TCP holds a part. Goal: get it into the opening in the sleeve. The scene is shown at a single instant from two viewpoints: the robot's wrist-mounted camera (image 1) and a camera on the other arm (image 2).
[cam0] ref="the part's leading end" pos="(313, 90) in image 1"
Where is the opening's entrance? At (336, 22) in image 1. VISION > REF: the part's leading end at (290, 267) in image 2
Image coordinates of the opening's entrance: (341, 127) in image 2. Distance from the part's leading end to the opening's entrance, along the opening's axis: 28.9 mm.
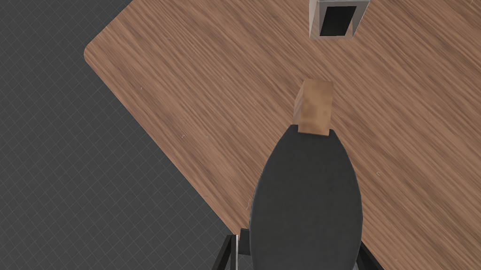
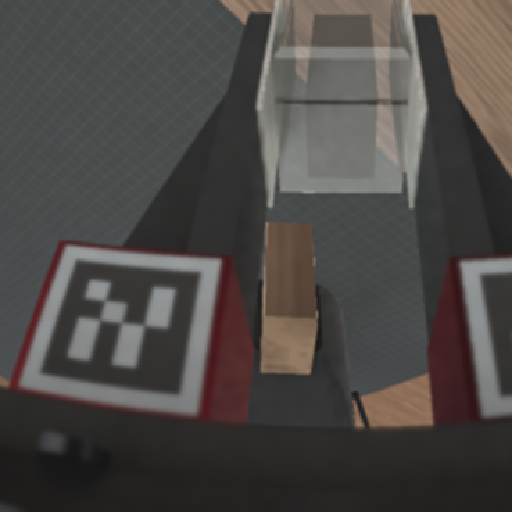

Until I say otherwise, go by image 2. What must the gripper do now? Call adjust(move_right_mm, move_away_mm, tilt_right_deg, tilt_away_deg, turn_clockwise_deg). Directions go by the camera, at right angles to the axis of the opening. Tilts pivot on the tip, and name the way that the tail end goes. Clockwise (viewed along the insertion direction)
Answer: adjust(10.1, 6.4, 6, 1, -4)

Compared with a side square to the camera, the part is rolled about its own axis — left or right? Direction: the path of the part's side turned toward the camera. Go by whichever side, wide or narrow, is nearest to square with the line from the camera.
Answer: Right

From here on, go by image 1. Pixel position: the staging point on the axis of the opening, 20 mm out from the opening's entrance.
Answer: (337, 72)

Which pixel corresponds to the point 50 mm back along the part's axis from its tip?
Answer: (297, 230)

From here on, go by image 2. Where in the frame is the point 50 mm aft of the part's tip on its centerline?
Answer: (278, 394)

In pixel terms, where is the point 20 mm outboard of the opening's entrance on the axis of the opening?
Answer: (340, 211)

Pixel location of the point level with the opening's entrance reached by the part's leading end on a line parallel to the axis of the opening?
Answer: (282, 151)

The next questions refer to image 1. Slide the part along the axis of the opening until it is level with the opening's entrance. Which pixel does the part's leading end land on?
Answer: (312, 14)
